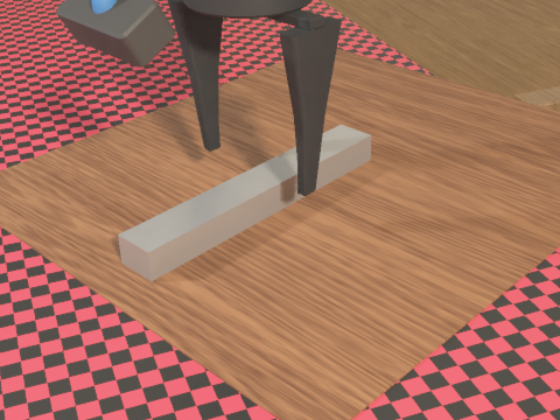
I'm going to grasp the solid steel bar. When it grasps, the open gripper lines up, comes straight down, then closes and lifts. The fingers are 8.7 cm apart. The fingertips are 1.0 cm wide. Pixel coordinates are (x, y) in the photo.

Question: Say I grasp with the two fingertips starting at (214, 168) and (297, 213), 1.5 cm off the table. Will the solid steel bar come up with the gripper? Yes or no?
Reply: Yes
